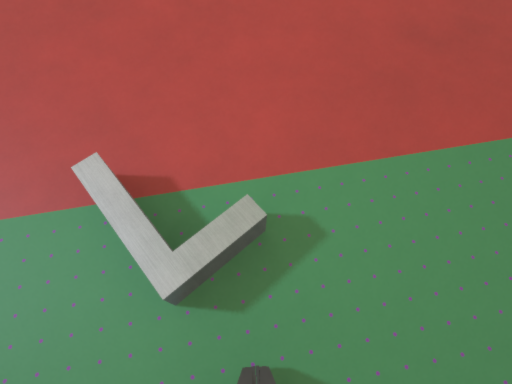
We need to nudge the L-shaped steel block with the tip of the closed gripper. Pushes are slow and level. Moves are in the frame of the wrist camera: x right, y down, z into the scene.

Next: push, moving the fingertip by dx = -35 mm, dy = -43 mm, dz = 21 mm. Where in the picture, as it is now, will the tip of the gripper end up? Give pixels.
(188, 265)

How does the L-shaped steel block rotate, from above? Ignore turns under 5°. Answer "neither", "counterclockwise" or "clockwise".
neither

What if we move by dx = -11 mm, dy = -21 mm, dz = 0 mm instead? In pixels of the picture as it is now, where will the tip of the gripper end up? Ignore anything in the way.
(230, 324)

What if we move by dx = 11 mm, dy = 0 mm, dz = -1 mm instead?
(280, 372)
